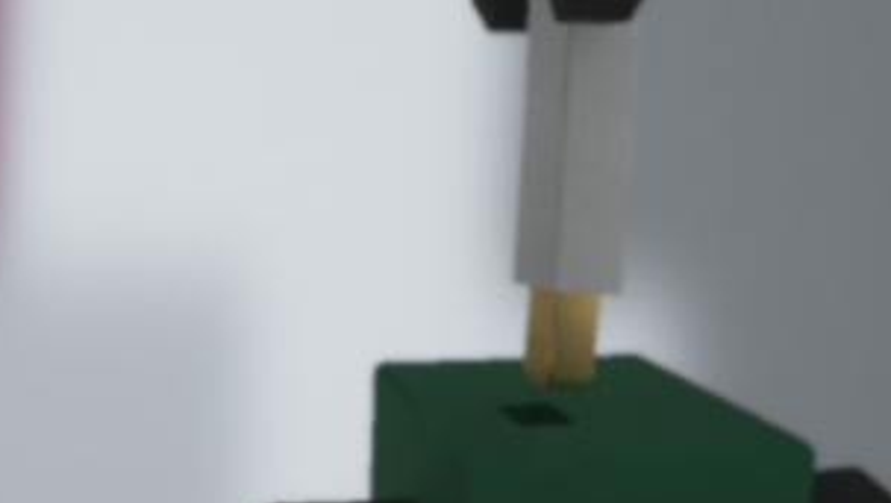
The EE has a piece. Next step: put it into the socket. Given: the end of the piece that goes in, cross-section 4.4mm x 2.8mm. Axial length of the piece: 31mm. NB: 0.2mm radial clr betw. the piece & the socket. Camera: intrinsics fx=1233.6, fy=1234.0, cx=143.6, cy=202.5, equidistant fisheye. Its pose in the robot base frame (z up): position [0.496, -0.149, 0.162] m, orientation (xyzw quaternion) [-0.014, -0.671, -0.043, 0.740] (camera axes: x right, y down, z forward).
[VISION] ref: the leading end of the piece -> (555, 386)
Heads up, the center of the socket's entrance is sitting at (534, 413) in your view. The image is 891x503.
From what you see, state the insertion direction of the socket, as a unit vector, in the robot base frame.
[0.00, 1.00, 0.05]
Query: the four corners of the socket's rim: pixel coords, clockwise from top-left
(494, 404), (548, 402), (576, 423), (520, 425)
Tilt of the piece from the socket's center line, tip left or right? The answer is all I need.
Left
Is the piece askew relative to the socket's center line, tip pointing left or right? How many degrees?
3° left
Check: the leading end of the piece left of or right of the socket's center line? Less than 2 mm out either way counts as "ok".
ok
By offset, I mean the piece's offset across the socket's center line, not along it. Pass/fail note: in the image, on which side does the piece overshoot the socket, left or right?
Right
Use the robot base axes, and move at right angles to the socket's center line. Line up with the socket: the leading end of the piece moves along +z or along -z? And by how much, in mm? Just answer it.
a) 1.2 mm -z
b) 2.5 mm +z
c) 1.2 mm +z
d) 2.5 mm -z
a
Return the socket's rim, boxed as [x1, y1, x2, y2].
[494, 402, 576, 425]
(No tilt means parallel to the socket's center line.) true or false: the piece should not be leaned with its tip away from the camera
false
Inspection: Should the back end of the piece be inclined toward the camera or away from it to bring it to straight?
The back end should be inclined 6° toward the camera.
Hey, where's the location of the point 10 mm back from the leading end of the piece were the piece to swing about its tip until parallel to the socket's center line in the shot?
(562, 210)
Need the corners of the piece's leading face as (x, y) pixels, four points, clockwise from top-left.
(527, 381), (563, 382), (584, 391), (547, 390)
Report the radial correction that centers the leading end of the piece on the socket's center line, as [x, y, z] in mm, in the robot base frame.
[0.0, 0.1, -1.2]
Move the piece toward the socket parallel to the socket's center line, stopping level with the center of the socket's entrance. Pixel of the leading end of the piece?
(553, 412)
